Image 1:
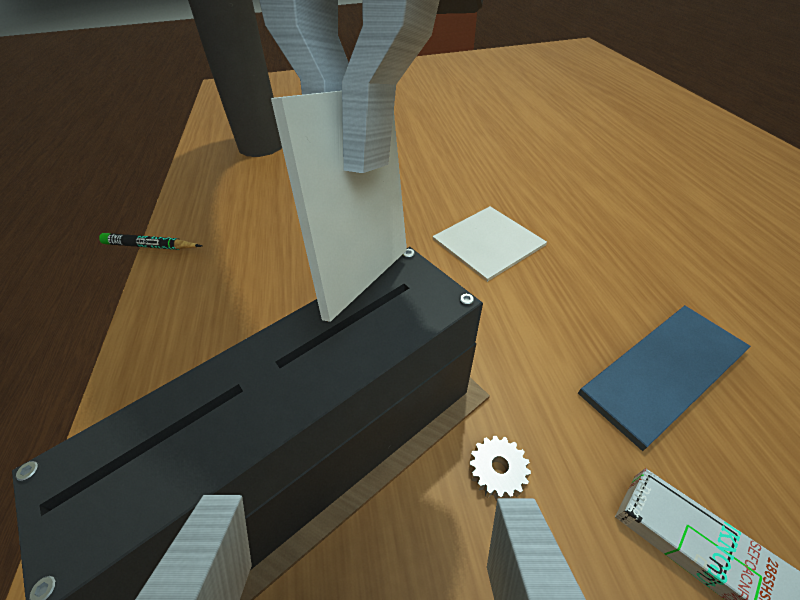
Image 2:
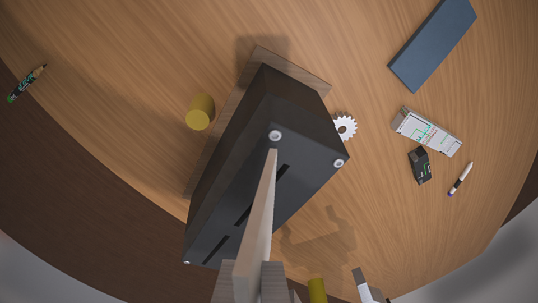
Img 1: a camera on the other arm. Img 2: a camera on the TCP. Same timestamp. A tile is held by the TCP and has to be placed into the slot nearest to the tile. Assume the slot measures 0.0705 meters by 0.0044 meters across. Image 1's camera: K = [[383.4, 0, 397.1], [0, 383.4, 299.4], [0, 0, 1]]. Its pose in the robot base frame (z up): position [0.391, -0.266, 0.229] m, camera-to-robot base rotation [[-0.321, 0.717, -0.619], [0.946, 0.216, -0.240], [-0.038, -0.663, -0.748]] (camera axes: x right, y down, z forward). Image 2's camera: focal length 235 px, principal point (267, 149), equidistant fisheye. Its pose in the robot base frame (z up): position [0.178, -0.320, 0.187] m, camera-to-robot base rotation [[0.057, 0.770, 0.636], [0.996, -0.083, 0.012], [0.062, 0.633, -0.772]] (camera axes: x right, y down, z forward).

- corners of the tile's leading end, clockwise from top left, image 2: (269, 148), (277, 148), (270, 248), (264, 248)
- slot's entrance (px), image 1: (347, 322)
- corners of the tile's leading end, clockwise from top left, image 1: (322, 320), (400, 250), (406, 250), (330, 322)

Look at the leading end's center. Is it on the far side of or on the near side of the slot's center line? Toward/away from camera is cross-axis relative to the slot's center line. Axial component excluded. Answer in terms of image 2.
near side

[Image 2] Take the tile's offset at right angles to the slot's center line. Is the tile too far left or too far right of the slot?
right
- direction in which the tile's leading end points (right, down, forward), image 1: [0.10, 0.87, 0.48]
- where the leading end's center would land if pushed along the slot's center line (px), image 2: (268, 185)

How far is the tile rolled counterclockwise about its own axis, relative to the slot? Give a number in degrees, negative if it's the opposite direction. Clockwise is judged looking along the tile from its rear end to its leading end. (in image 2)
28

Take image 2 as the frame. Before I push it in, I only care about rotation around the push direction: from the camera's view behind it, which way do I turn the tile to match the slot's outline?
Clockwise
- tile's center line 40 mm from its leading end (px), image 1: (357, 188)
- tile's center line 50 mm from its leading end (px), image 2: (255, 279)
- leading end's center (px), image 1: (371, 280)
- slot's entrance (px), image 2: (257, 200)

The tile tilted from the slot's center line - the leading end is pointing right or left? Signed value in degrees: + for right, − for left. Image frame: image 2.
10

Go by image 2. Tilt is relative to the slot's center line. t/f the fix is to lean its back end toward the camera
false
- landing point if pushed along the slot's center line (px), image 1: (374, 303)
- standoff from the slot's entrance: 16 mm
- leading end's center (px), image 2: (270, 206)
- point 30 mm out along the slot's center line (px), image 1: (337, 275)

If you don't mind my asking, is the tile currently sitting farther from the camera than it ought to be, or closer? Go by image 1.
farther

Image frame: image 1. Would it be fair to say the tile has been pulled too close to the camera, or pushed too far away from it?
pushed
